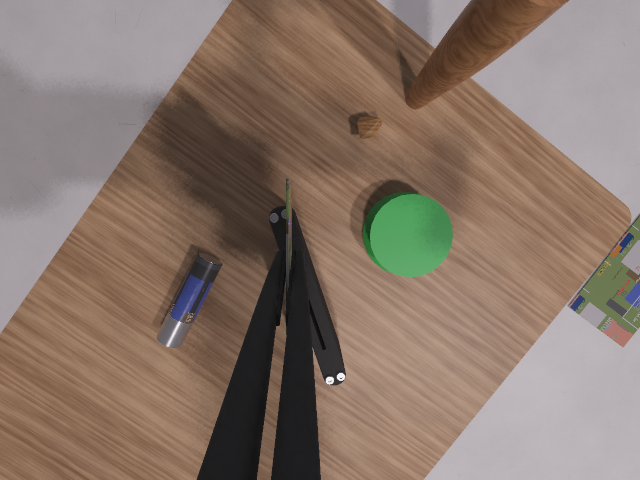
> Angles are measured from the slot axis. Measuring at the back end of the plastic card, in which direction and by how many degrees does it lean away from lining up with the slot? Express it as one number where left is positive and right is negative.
-2°

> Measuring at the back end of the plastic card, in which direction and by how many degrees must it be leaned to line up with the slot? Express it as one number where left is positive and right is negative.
+2°

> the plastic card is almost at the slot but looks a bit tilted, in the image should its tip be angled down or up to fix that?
its tip should be angled up.

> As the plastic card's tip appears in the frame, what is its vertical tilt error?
Tip tilted down

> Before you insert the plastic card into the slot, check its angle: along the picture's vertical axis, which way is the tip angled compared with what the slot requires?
Down

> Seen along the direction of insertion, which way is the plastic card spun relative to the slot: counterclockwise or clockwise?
It's spun clockwise.

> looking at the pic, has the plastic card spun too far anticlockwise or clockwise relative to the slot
clockwise

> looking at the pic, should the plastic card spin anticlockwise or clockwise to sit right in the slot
anticlockwise

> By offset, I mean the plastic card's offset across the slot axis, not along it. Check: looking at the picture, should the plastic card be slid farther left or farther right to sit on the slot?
Farther right

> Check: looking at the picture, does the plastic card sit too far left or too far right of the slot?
Too far left

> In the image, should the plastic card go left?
No

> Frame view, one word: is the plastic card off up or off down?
up

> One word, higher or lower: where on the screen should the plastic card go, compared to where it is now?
lower
